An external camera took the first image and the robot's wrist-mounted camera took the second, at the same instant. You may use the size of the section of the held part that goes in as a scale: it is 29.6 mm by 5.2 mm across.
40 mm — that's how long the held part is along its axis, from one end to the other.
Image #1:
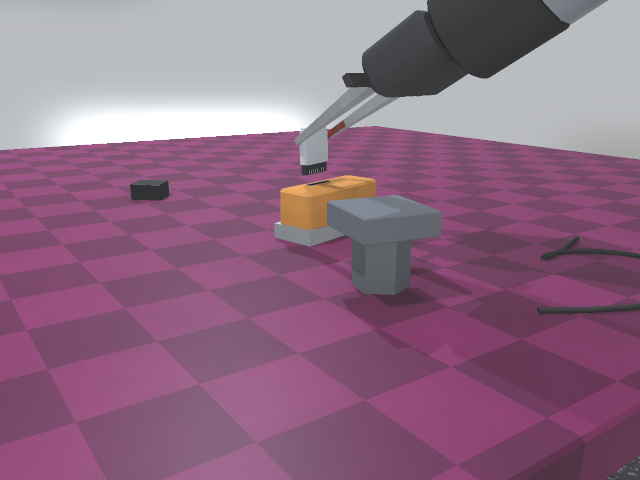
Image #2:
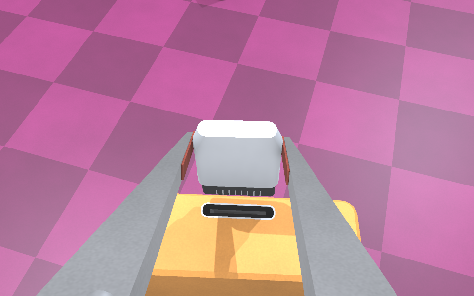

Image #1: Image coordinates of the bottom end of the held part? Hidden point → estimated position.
[314, 172]
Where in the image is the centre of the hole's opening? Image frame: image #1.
[318, 183]
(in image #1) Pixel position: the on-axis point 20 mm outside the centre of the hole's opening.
[318, 160]
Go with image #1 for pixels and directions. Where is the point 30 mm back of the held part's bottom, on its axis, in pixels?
[313, 138]
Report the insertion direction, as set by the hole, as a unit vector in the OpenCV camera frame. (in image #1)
[-0.01, 0.96, 0.29]
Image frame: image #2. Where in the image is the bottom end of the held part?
[238, 190]
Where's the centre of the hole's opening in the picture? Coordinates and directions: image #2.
[238, 211]
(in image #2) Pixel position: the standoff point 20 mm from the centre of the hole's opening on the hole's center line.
[239, 186]
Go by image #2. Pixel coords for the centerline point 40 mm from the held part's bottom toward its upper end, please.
[237, 129]
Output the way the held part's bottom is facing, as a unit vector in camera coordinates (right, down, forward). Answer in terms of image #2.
[0.02, 0.60, 0.80]
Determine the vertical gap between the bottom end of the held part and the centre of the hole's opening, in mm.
8.5 mm
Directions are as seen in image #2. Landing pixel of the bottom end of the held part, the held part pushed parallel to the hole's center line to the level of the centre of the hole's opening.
[238, 200]
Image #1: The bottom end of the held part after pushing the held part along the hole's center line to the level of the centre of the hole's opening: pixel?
[314, 182]
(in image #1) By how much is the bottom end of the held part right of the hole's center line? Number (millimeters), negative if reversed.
-3.9
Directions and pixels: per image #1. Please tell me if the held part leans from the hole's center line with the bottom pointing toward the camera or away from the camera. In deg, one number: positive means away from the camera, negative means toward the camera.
2
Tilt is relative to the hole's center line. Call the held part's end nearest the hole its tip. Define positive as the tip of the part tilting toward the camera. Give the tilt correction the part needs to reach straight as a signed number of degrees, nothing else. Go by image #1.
2
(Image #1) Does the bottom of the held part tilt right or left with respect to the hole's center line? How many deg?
Right, 1°
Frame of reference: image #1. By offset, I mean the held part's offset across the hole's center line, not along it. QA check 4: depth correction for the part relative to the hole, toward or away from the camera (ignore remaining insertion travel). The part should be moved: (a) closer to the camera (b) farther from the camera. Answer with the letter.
a
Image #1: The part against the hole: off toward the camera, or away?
away
